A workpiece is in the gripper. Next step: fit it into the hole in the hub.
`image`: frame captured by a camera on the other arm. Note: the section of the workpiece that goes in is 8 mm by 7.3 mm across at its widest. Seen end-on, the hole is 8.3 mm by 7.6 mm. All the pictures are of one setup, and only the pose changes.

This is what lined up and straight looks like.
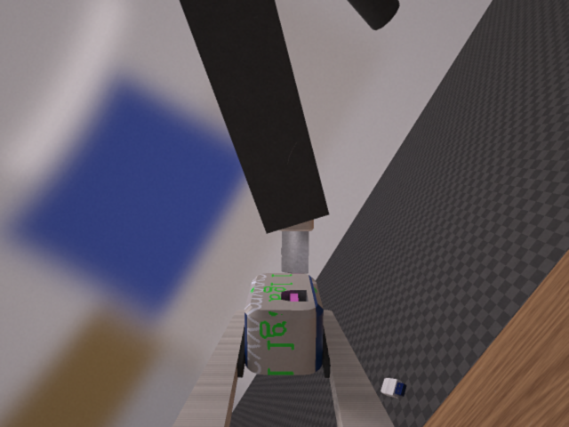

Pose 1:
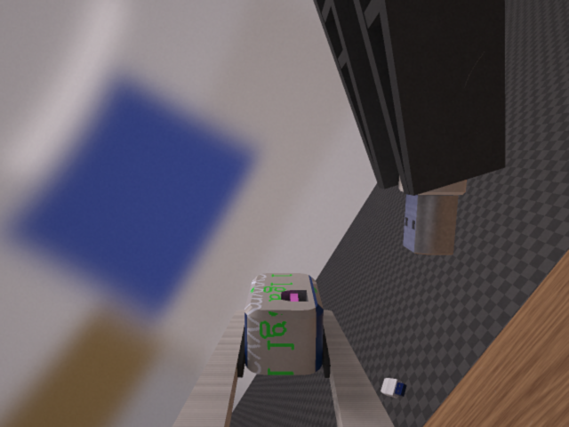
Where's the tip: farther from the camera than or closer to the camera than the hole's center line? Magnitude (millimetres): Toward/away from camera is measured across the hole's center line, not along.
closer, 16 mm
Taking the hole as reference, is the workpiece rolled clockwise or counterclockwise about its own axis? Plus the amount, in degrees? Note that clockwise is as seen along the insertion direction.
counterclockwise, 1°
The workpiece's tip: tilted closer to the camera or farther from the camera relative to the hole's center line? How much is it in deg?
0°
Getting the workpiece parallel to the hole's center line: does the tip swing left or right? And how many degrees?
0°
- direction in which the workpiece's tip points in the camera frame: [0.00, 0.99, 0.15]

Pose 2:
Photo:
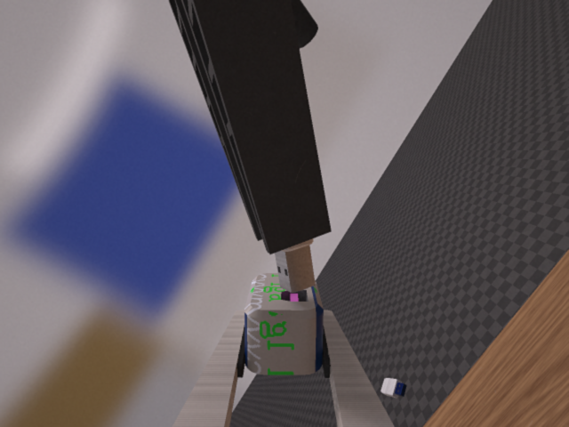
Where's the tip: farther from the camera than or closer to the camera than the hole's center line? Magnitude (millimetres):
closer, 2 mm
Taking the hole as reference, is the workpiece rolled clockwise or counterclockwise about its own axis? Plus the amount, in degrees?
counterclockwise, 33°
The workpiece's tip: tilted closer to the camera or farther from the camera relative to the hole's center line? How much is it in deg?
farther, 1°
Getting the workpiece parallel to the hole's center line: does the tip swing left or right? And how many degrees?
left, 9°
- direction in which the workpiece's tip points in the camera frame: [0.15, 0.98, 0.15]
